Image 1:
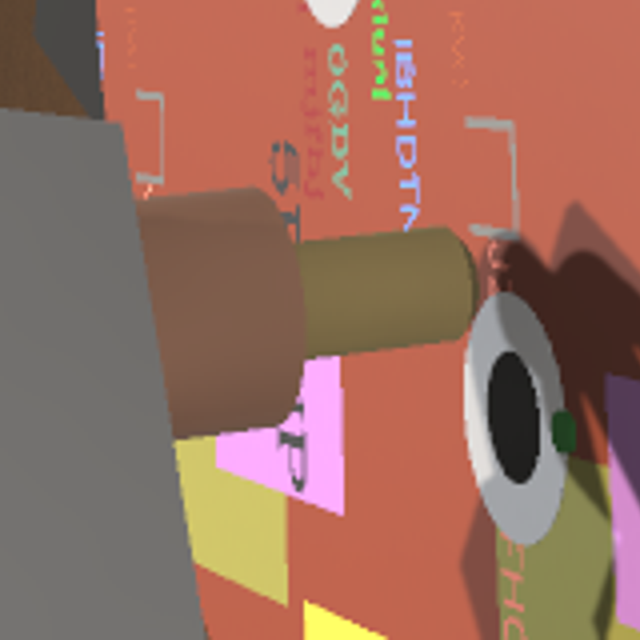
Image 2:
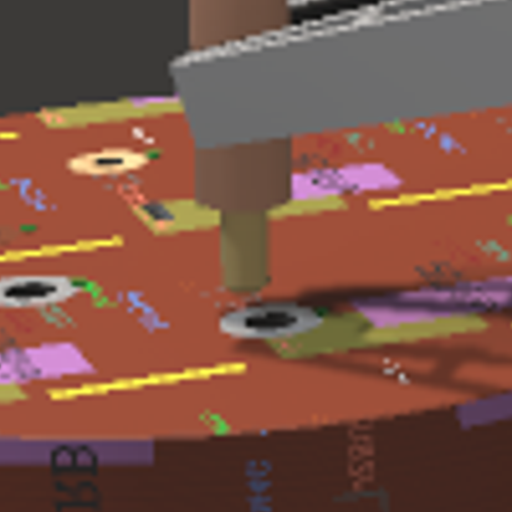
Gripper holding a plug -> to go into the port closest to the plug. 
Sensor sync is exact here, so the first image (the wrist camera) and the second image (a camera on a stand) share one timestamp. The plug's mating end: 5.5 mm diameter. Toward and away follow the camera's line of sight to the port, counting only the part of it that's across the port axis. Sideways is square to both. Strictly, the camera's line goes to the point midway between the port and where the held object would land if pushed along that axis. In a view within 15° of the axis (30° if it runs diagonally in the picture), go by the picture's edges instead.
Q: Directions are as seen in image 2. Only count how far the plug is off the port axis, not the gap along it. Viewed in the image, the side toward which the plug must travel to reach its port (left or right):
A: Right
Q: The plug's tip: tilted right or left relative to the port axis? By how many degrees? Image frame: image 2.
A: left, 2 deg
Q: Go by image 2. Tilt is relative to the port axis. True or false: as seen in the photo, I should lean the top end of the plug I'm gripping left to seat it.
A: True
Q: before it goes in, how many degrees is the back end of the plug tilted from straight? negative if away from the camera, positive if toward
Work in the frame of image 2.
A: +2°
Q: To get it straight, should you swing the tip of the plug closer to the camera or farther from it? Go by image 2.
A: closer
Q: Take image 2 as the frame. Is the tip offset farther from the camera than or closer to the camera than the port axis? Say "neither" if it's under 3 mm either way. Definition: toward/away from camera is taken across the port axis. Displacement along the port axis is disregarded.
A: farther
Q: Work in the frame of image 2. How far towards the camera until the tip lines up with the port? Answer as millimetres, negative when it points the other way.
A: +6.0
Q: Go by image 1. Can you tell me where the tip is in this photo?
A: (462, 281)
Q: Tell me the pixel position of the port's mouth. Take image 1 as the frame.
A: (514, 417)
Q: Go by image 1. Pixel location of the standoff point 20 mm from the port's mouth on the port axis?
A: (132, 450)
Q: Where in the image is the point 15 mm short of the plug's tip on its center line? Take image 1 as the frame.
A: (183, 314)
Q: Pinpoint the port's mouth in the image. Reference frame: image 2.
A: (270, 321)
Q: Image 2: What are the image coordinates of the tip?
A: (246, 289)
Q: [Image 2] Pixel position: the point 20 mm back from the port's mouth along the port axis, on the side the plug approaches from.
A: (259, 151)
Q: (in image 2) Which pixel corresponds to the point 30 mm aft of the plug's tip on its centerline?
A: (240, 35)
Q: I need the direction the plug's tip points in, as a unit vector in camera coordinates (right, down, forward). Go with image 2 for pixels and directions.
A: [0.01, 0.96, 0.29]
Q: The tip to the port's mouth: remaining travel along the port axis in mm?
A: 2.1 mm
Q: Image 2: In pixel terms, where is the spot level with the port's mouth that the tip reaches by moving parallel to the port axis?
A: (247, 306)
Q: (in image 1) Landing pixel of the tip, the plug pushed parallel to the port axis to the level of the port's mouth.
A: (500, 278)
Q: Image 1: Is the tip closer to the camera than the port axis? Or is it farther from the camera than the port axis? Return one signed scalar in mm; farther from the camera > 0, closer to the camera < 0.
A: +0.1
